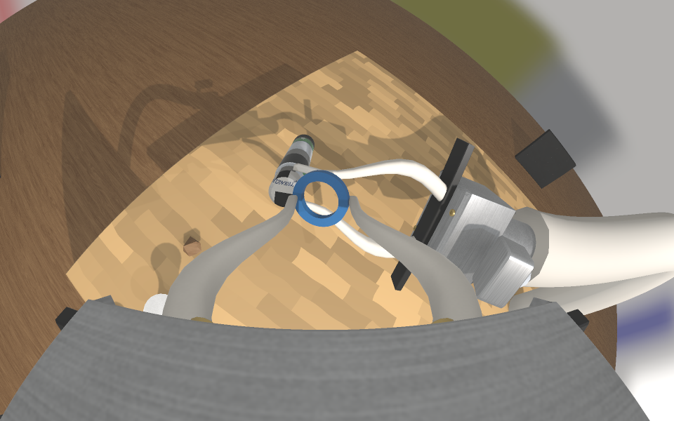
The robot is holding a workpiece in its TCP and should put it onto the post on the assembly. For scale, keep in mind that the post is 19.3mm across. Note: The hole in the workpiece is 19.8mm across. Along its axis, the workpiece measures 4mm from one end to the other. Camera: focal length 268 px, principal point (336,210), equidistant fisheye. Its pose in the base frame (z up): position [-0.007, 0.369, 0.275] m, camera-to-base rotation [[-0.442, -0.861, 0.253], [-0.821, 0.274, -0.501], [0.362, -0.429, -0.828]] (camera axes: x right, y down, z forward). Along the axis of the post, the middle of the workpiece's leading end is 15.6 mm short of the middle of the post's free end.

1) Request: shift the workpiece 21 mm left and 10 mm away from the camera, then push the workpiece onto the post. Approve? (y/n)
No. Swing the workpiece's back end 16.7° right, pivoting on its leading end. Then make that move, and push it straight on.
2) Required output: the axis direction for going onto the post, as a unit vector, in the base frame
[0.63, -0.55, -0.55]
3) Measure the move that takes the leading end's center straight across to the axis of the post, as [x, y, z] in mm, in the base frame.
[6.8, 19.0, -11.2]
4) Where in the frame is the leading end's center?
(322,197)
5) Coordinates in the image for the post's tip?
(283,193)
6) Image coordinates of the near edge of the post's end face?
(286,182)
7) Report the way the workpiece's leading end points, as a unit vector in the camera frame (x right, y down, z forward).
[0.26, -0.38, 0.89]
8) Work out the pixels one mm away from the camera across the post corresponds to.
1.6
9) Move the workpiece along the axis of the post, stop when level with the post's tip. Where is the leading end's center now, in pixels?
(322,186)
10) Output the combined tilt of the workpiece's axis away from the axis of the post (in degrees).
16.7°
